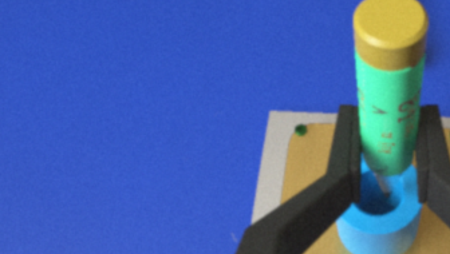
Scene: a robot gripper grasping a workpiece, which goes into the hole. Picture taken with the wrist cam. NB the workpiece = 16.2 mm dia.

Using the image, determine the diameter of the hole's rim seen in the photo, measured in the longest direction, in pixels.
52 px
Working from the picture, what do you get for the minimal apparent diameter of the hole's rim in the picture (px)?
46 px
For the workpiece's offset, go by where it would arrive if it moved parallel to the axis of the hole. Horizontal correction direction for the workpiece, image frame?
left
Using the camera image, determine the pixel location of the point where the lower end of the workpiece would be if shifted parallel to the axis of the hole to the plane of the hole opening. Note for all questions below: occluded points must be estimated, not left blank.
(387, 197)
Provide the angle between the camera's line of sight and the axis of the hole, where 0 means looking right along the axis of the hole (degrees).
24 degrees
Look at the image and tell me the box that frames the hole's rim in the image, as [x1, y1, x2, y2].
[351, 167, 403, 214]
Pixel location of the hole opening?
(377, 190)
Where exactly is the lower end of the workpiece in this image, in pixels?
(387, 195)
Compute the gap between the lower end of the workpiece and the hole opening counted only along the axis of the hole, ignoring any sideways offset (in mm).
1.1 mm
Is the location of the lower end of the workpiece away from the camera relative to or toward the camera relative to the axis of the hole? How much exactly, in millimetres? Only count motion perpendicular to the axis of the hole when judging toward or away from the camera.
Toward, 2.6 mm
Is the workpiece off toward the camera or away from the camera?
toward the camera
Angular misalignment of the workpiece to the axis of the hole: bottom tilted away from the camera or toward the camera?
Away
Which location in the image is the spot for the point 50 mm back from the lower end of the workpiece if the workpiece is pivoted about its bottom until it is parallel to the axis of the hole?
(390, 127)
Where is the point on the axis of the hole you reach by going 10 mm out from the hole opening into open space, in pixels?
(377, 179)
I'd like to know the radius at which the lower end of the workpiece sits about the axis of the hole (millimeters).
4.5 mm
